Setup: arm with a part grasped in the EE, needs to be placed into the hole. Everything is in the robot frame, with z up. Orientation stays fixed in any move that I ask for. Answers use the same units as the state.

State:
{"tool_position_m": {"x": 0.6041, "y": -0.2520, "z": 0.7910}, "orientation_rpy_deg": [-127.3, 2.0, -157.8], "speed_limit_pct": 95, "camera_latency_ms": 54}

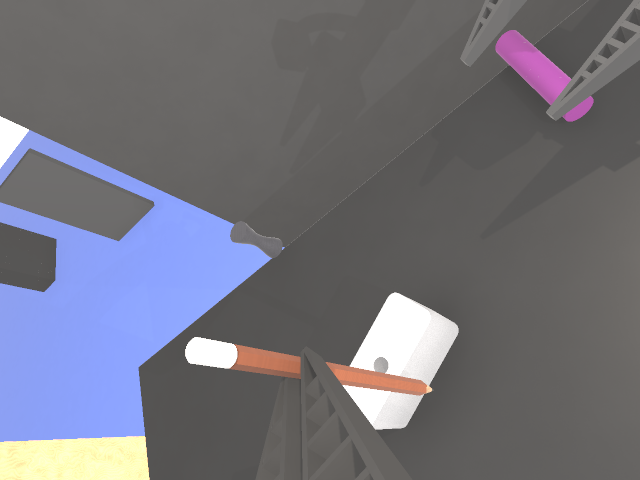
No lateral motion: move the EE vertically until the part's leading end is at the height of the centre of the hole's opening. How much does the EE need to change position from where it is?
{"x": 0.0000, "y": 0.0000, "z": -0.0012}
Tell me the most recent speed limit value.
95%
